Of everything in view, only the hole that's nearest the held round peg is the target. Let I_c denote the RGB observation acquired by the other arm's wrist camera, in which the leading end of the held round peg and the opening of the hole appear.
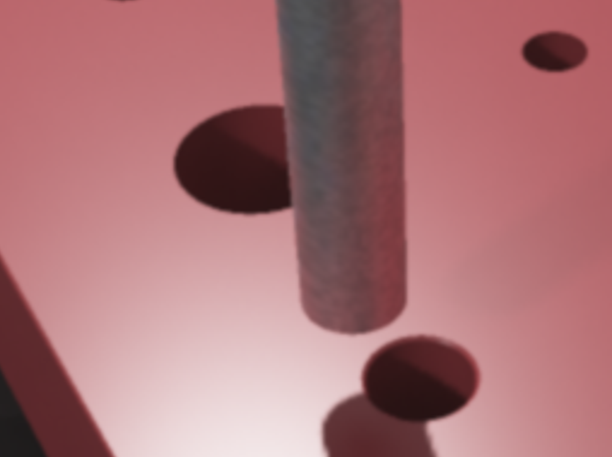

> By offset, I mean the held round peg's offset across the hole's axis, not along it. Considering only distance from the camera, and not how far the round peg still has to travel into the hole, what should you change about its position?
Move it closer to the camera
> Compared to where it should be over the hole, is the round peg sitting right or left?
left
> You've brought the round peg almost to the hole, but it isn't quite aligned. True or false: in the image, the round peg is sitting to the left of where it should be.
True
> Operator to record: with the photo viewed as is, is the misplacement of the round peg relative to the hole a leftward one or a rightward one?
Leftward
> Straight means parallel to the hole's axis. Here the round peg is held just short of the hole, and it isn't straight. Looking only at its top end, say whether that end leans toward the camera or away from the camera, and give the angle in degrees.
Away from the camera, 2°
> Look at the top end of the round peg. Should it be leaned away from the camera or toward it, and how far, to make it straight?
Toward the camera, 2 degrees
